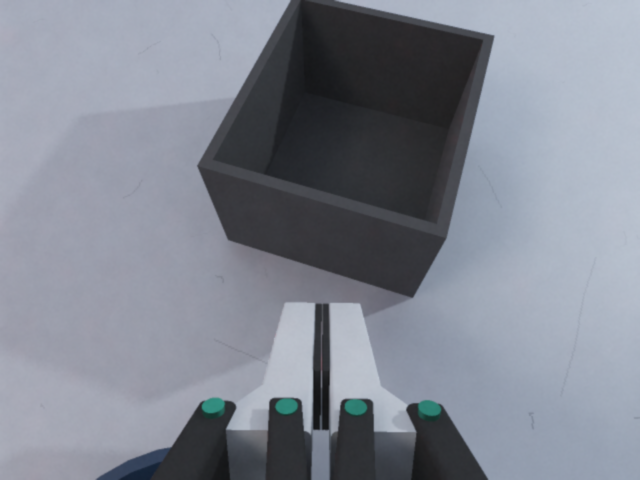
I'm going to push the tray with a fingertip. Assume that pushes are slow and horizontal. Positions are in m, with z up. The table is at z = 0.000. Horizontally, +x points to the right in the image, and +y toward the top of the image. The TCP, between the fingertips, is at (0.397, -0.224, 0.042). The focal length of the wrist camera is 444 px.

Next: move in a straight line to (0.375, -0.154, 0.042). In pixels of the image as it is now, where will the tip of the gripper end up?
(266, 150)

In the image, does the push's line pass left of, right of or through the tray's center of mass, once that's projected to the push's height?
Left of it

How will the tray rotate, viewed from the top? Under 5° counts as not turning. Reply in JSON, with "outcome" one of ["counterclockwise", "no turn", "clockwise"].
{"outcome": "clockwise"}

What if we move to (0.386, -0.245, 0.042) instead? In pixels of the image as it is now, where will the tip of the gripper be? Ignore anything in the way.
(287, 396)

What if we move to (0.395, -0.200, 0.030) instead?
(317, 272)
